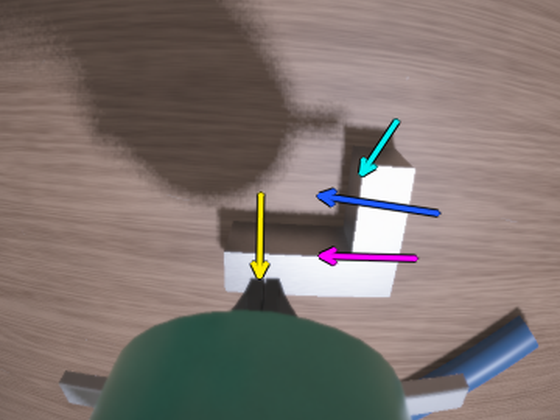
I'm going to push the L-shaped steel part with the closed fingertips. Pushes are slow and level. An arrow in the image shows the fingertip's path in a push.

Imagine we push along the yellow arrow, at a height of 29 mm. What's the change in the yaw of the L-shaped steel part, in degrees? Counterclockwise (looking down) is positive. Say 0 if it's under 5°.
21
